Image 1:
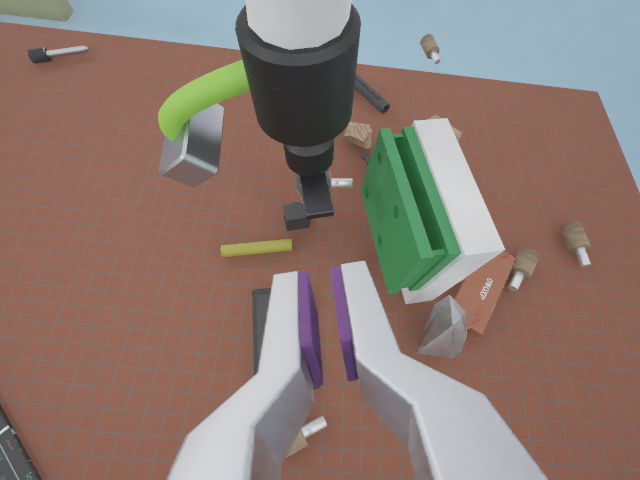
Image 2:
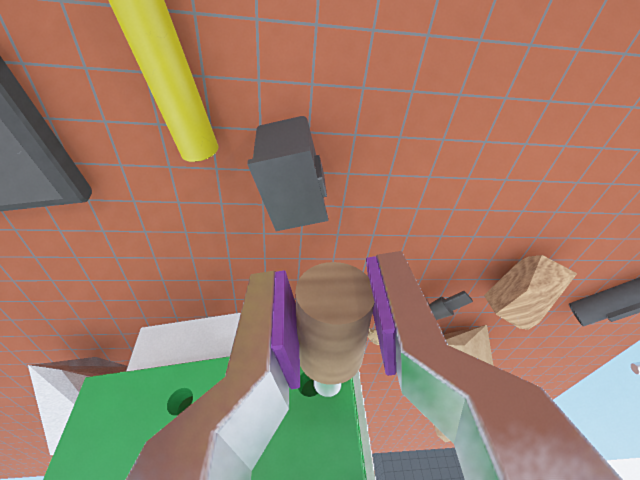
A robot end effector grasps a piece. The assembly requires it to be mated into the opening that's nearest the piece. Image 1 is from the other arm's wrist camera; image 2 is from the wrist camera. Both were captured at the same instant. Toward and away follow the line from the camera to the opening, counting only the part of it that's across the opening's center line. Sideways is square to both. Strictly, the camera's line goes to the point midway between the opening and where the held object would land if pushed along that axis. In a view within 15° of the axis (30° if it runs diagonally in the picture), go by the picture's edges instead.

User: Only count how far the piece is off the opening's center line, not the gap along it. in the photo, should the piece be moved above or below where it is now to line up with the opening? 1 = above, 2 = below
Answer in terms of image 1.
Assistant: 2
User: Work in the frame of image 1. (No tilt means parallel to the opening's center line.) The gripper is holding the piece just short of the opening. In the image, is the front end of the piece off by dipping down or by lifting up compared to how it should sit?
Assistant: down
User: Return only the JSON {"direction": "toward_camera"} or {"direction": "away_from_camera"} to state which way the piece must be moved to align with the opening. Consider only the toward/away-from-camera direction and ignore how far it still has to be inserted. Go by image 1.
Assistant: {"direction": "away_from_camera"}
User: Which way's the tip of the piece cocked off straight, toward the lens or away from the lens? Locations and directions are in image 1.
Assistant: Toward
